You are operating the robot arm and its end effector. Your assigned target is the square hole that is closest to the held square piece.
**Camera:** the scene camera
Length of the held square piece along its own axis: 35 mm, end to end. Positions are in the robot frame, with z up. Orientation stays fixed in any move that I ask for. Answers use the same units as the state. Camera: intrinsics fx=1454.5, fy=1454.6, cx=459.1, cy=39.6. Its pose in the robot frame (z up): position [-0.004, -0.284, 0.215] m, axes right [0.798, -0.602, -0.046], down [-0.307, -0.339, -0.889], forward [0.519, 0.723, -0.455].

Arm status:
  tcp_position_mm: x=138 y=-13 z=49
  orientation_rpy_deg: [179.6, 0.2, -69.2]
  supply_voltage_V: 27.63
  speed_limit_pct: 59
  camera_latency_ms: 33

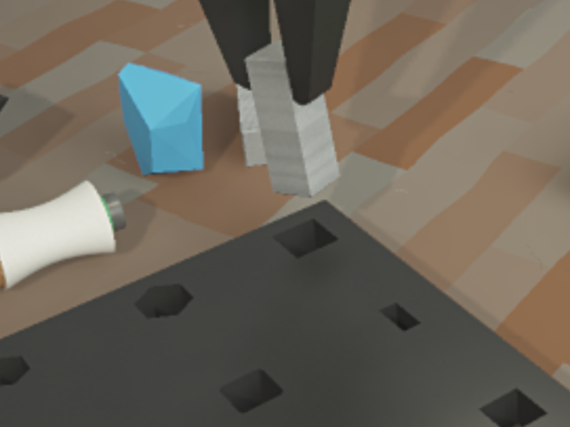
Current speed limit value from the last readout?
59%
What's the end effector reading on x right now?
138 mm
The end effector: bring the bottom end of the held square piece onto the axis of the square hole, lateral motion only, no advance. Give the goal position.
x=134 y=-17 z=49
